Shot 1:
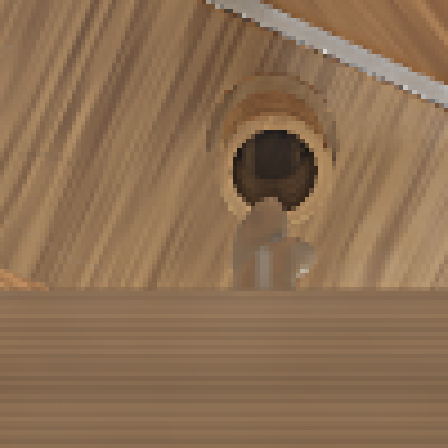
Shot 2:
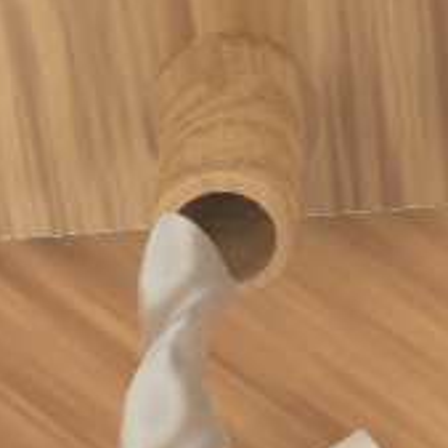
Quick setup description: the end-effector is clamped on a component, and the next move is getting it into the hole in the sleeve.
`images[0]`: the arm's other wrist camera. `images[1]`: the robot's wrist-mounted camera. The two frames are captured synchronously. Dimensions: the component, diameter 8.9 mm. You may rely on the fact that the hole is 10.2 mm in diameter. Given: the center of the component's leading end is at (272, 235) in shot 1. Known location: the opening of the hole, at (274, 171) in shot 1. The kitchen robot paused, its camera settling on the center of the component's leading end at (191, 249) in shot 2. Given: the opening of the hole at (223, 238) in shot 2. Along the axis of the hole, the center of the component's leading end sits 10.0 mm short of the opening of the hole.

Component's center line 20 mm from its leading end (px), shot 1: (274, 281)
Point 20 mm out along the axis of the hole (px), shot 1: (277, 206)
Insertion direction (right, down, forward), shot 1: [0.00, -0.17, 0.99]
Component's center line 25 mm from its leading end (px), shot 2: (177, 412)
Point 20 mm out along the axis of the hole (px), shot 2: (214, 358)
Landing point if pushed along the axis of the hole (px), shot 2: (197, 193)
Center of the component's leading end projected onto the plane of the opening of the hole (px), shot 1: (271, 216)

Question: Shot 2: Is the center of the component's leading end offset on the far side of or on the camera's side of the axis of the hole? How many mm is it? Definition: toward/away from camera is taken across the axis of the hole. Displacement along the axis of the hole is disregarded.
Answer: Camera's side, 4.7 mm

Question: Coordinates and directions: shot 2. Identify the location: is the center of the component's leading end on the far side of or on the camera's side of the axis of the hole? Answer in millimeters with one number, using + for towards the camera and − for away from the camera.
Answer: 4.7

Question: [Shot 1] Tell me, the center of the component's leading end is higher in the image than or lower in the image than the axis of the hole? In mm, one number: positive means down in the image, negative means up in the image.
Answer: 5.4

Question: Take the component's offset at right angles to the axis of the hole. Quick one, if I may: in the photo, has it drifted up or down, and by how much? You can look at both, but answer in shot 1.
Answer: Down, 5.4 mm

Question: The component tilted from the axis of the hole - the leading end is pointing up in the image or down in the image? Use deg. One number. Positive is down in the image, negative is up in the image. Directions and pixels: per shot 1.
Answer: 0
